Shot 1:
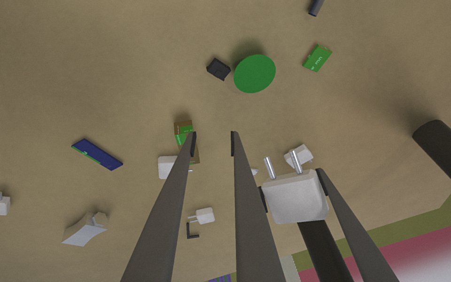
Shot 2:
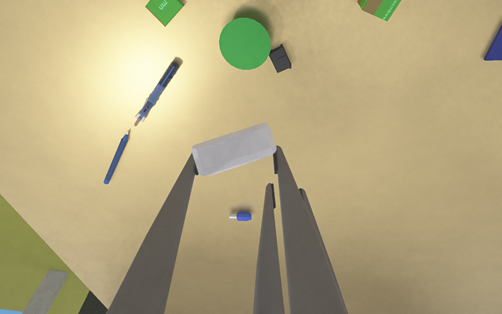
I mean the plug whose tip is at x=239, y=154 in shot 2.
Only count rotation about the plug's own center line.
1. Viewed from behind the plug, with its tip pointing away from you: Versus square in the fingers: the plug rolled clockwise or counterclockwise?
counterclockwise
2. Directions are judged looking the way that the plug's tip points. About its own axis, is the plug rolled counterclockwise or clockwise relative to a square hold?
counterclockwise
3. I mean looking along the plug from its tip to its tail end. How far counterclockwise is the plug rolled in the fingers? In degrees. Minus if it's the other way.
-17
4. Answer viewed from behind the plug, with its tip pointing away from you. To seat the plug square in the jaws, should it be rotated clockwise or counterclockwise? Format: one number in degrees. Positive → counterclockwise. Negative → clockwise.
-17
